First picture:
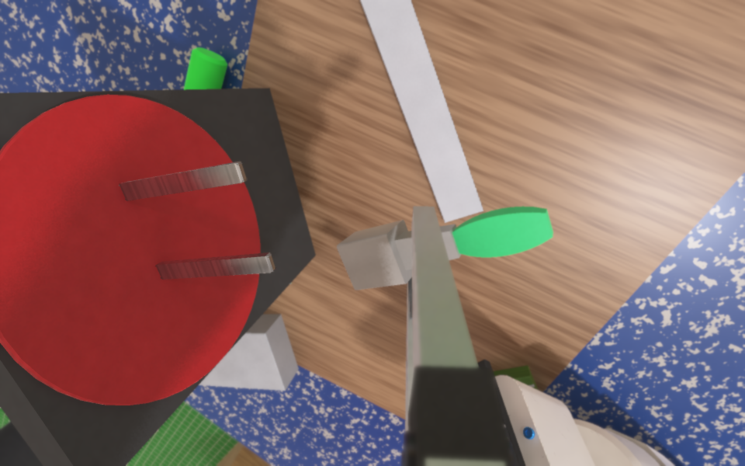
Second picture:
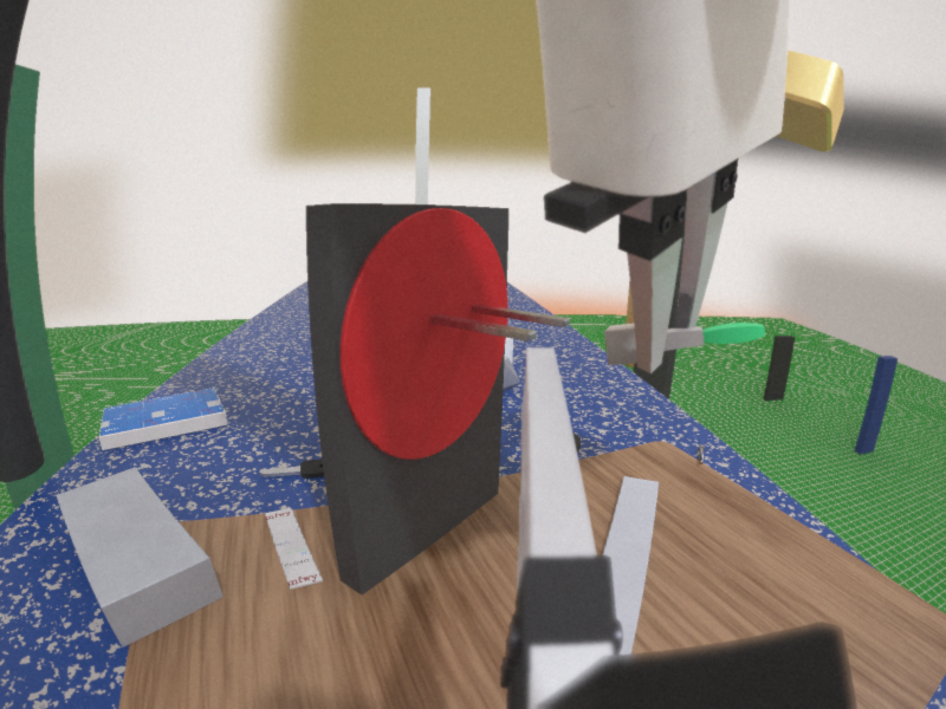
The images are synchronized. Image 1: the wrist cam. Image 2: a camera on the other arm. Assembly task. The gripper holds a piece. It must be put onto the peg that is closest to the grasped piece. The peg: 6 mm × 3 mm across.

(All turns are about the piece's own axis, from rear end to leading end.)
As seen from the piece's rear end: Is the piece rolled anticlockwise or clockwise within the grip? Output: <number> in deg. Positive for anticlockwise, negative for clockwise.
-21
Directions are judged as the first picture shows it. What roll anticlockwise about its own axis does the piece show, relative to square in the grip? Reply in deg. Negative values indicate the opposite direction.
-21
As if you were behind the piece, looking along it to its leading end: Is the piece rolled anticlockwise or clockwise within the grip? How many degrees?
21° clockwise
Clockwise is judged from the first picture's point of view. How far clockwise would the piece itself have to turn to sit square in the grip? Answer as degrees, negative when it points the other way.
-21
